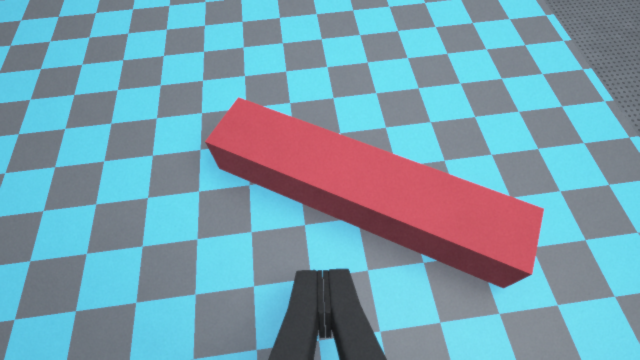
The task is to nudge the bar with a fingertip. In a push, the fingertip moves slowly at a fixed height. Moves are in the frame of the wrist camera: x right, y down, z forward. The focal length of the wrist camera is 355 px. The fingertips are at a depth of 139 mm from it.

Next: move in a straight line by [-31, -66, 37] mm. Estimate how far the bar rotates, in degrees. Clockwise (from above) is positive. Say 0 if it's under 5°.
19

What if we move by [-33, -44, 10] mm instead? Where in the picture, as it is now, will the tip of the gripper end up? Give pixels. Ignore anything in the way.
[245, 171]
